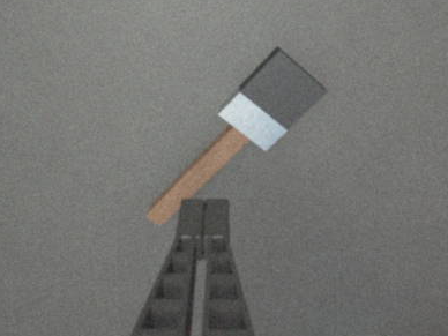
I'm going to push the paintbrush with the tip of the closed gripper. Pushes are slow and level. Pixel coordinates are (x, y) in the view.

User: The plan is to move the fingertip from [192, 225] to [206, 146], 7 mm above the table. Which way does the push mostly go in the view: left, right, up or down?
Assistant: up

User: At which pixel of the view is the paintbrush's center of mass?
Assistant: [239, 131]

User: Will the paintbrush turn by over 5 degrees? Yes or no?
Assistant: Yes
